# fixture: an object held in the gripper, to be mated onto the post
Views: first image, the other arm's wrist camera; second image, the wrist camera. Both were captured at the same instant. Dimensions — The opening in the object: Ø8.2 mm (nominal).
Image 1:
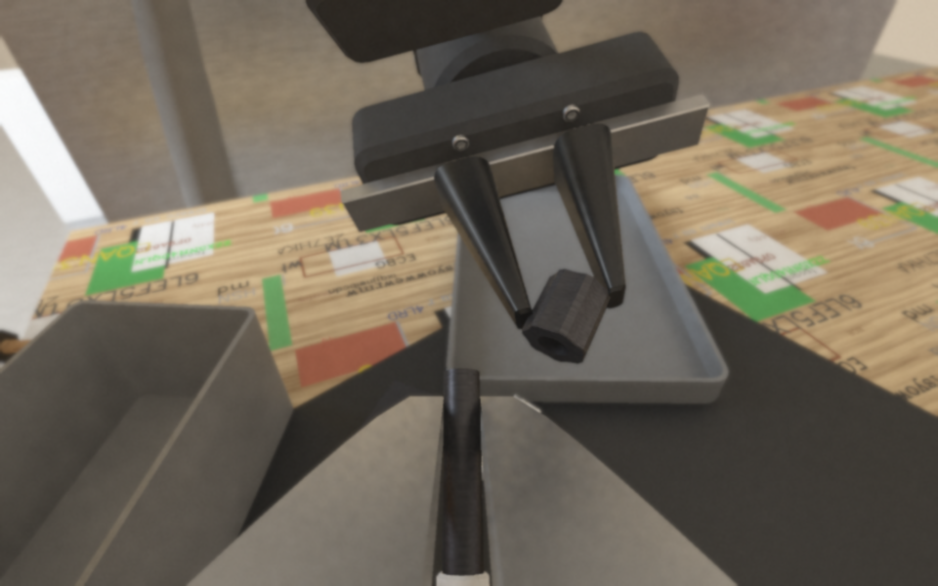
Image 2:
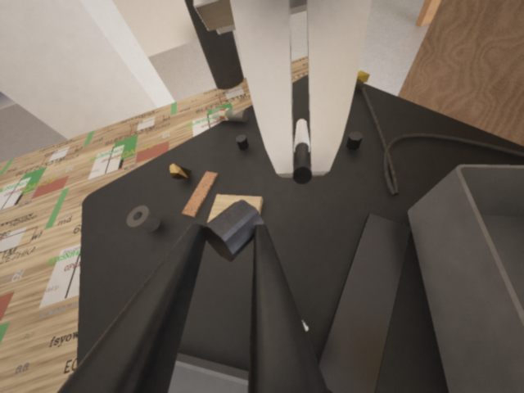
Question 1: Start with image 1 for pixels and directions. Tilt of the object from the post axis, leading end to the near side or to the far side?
near side
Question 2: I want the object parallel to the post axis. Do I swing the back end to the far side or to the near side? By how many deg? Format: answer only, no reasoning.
near side, 8°
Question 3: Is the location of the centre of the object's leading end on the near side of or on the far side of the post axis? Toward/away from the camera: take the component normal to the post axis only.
far side
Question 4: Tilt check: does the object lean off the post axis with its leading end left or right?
left
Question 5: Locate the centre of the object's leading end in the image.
[552, 345]
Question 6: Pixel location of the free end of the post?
[461, 372]
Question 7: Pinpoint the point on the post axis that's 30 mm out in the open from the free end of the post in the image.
[460, 249]
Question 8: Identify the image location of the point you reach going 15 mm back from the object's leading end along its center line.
[575, 298]
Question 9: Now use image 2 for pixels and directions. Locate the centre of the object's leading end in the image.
[249, 215]
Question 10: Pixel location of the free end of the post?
[302, 175]
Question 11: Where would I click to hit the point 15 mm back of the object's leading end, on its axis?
[222, 238]
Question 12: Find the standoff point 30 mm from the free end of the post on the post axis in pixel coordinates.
[302, 222]
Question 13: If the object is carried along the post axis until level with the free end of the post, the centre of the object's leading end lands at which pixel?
[254, 203]
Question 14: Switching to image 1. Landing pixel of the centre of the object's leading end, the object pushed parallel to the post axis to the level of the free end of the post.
[555, 384]
